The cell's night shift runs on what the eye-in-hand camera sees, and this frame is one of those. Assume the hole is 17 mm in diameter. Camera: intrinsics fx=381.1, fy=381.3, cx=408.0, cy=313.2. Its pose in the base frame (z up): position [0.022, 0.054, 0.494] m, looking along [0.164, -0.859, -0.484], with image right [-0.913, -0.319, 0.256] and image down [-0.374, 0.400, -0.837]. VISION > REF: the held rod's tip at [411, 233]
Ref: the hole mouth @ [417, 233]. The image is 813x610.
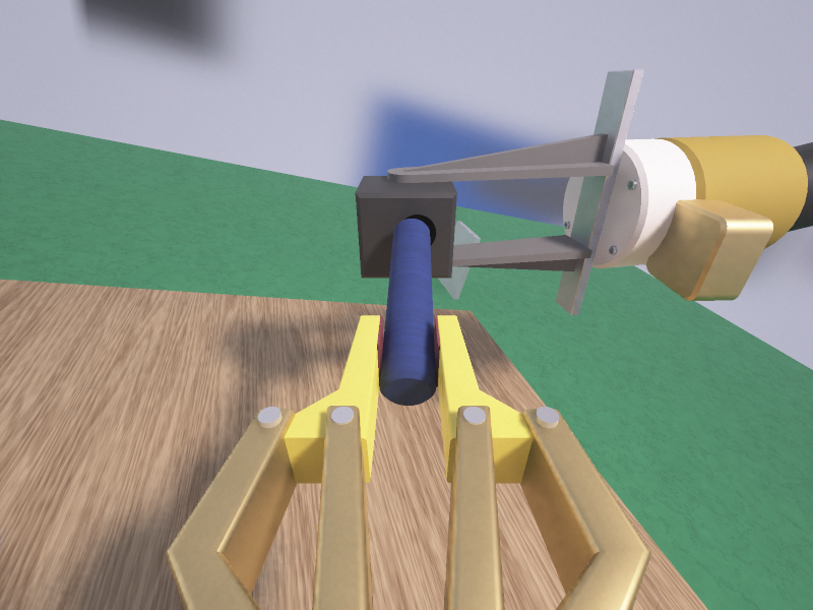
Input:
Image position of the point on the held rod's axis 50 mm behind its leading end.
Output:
[409, 311]
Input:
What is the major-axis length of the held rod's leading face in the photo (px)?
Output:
30 px
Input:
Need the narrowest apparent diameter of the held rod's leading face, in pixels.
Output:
26 px
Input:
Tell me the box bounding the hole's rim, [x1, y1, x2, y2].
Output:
[398, 214, 436, 251]
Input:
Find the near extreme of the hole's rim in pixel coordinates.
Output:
[416, 214]
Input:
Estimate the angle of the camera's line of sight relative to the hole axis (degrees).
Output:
19°
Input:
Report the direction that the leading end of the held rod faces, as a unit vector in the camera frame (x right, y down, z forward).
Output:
[0.02, -0.68, 0.73]
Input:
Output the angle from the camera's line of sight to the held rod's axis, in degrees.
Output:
31°
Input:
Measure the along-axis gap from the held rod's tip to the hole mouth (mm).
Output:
2.6 mm
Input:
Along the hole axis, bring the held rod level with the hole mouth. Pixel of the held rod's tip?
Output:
[411, 231]
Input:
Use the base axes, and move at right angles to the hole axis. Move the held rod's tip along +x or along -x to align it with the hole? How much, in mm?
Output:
-x, 2.4 mm
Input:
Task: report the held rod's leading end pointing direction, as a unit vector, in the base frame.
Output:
[0.36, -0.91, 0.22]
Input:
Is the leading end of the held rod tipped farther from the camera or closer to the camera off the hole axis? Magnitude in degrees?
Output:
Closer, 12°
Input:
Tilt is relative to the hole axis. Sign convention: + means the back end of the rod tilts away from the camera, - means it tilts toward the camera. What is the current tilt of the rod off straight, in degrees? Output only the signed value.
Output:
+12
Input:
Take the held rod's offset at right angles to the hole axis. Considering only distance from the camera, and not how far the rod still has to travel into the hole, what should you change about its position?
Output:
Move it farther from the camera
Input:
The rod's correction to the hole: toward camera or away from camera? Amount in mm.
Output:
Away from camera, 1.1 mm.
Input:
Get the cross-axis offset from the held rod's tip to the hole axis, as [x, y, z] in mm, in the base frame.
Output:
[-2.4, -0.9, -0.4]
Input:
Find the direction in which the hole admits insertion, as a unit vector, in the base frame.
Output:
[0.33, -0.94, 0.01]
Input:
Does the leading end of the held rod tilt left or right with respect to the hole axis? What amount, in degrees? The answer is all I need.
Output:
Right, 2°
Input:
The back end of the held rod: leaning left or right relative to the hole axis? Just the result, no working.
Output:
Left
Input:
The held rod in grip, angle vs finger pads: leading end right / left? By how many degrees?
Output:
Right, 1°
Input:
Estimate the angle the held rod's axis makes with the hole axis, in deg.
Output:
12°
